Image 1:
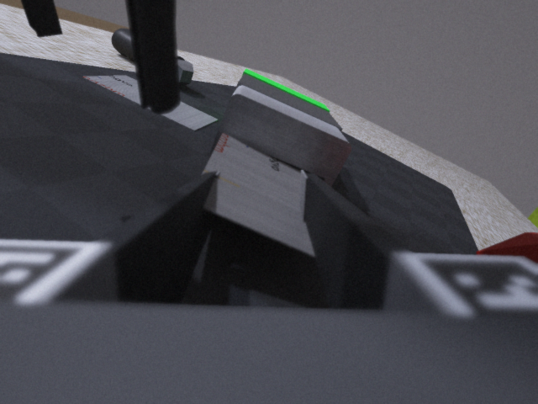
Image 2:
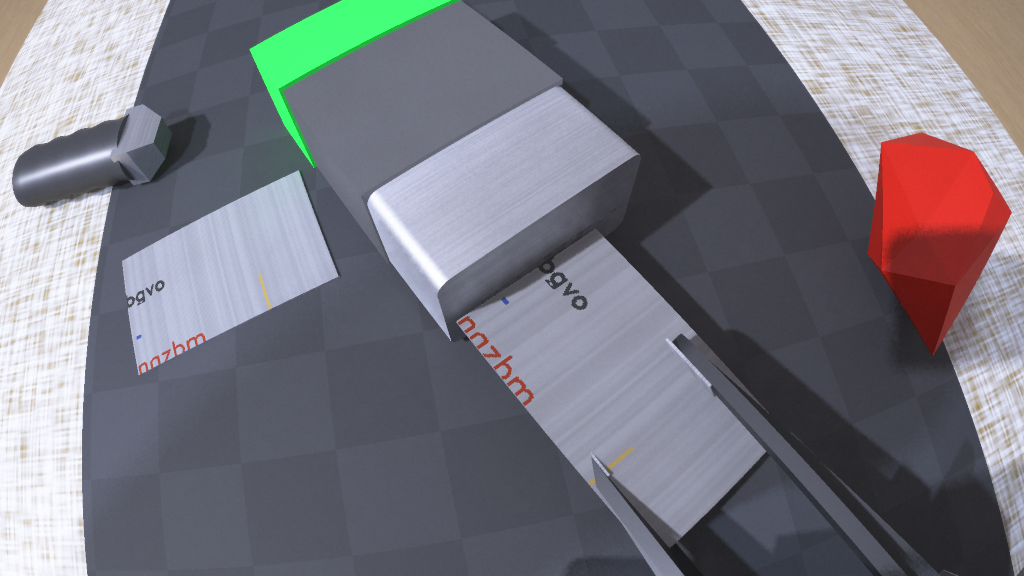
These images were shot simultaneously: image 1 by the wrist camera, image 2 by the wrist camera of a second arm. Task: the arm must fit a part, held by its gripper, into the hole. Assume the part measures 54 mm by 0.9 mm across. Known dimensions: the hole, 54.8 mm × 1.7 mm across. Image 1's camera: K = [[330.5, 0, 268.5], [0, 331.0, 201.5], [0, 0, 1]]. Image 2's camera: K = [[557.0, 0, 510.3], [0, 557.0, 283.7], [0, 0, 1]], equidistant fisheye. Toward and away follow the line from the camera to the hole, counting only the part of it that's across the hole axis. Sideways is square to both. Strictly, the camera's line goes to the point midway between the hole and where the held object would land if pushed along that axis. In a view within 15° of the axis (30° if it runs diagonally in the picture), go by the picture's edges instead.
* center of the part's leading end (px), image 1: (266, 154)
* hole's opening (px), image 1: (282, 162)
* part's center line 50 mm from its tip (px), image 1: (265, 191)
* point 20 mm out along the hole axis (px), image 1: (283, 175)
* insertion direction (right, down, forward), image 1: [0.00, -0.44, 0.90]
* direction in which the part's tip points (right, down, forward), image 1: [0.00, -0.44, 0.90]
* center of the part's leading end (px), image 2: (529, 272)
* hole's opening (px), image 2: (553, 252)
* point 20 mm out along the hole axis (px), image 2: (596, 298)
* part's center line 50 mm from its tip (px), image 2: (641, 398)
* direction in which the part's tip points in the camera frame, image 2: [-0.61, -0.70, 0.35]
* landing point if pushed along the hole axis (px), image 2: (526, 269)
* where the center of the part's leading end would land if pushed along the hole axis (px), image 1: (266, 154)
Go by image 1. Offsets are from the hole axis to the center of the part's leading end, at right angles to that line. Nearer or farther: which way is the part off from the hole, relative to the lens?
Nearer
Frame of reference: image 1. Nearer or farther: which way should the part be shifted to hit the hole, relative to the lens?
Farther
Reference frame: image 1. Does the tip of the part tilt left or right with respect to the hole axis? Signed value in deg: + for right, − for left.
0
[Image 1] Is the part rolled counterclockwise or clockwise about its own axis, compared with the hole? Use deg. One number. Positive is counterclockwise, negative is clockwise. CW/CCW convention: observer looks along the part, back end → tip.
-4
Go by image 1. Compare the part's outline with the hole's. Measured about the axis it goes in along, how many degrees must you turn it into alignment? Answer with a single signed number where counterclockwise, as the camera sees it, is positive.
+4 degrees
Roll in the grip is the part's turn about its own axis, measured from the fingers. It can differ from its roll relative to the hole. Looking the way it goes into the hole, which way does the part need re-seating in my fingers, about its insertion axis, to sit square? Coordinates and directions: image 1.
Counterclockwise
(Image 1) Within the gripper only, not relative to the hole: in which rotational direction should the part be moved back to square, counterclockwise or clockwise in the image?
Counterclockwise
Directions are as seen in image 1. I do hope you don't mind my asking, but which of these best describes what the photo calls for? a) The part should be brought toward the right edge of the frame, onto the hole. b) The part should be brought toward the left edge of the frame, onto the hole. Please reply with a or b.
a
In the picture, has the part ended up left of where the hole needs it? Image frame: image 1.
Yes
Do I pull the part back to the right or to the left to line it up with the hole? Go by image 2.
right
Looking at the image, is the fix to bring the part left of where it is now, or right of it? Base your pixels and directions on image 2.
The fix is to bring it right.
